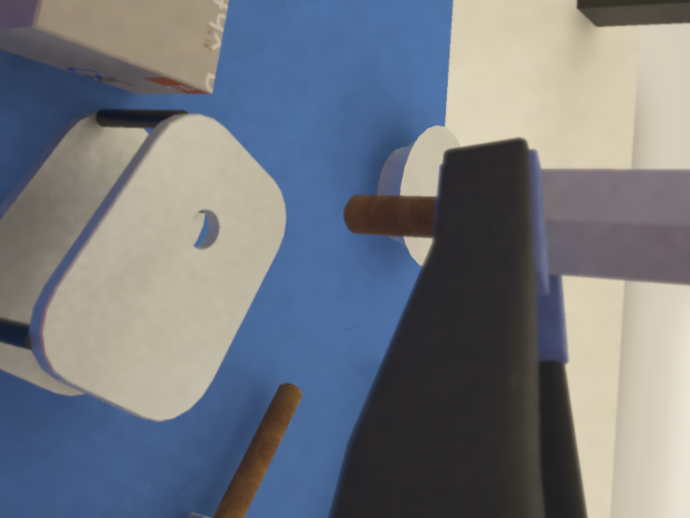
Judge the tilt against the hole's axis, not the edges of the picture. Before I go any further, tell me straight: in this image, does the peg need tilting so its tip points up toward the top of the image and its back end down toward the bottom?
Yes
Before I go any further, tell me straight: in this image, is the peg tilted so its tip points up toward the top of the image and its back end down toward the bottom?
No
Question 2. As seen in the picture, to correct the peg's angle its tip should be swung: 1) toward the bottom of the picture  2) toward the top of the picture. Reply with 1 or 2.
2
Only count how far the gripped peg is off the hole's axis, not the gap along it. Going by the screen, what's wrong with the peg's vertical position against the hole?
It's high
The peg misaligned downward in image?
No
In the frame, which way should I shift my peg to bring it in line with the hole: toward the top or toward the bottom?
bottom
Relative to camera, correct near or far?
Near
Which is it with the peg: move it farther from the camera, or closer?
Move it closer to the camera, 4 mm.
